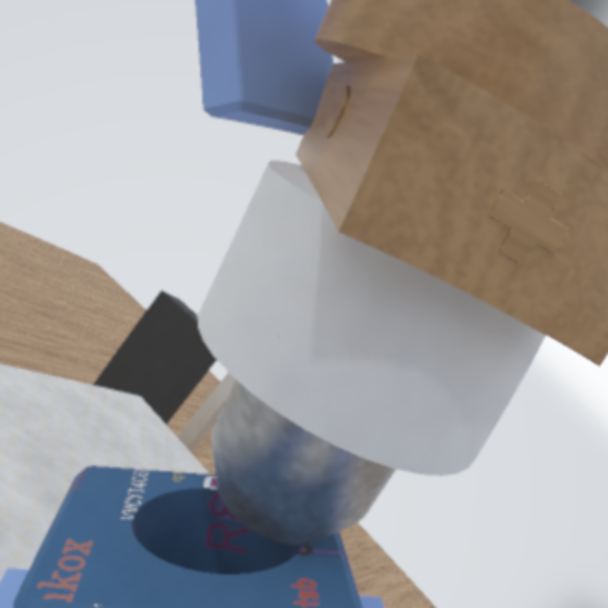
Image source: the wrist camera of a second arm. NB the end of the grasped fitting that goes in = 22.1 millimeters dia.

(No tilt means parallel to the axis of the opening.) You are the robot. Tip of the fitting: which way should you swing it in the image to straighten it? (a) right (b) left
a
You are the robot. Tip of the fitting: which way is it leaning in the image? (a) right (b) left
b
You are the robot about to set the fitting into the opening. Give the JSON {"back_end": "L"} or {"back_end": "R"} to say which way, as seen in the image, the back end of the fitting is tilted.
{"back_end": "R"}
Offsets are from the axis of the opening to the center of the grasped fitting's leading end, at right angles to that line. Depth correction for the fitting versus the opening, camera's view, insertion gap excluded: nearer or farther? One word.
nearer
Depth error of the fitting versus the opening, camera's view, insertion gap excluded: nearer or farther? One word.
farther
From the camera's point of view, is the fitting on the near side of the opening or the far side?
The far side.
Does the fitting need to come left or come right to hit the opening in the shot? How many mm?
Left, 6.8 mm
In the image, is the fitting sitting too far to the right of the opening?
Yes
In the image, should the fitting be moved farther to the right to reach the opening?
No
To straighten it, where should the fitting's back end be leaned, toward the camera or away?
It should be leaned away from the camera.
